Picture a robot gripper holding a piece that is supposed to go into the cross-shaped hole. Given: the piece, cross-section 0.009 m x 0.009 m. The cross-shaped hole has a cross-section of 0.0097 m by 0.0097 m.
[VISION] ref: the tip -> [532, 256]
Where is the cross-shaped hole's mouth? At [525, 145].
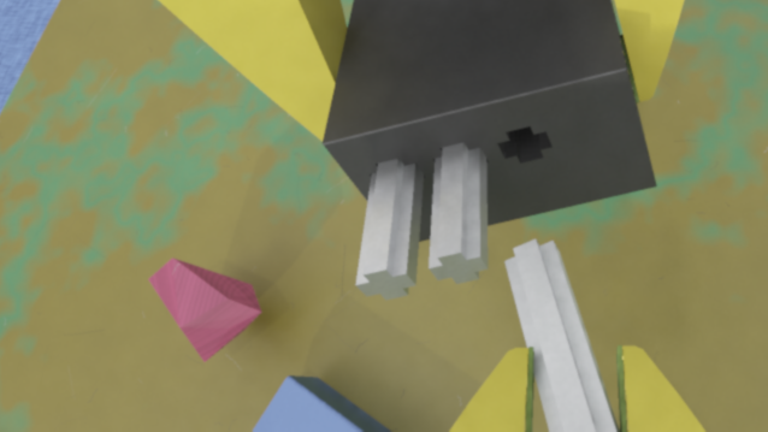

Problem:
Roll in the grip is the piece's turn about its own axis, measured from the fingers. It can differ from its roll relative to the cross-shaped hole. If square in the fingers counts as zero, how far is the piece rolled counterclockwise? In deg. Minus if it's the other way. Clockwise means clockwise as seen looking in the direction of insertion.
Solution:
15
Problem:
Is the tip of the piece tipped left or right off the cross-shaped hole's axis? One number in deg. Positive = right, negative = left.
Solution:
-11
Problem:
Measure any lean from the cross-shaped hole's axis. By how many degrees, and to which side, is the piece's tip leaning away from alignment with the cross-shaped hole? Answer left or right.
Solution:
11 degrees, left
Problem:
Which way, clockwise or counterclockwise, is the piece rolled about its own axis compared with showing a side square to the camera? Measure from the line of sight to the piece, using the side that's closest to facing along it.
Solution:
Counterclockwise
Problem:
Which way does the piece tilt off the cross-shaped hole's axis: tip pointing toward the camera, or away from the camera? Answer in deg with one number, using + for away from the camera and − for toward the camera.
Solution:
2
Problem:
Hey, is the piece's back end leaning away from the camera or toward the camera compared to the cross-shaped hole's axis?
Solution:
Toward
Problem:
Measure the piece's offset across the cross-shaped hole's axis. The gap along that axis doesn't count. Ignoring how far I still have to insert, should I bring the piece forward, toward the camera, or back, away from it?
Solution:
I should bring it forward.
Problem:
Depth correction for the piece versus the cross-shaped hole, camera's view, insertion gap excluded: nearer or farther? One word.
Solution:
nearer
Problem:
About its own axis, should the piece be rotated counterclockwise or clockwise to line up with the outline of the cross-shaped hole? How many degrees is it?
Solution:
Clockwise, 2 deg
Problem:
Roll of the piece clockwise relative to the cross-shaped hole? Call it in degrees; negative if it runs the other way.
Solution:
-2
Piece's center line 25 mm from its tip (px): [574, 395]
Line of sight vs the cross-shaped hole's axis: 49 deg
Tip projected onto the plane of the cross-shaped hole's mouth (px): [525, 160]
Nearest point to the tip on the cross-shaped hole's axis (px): [531, 242]
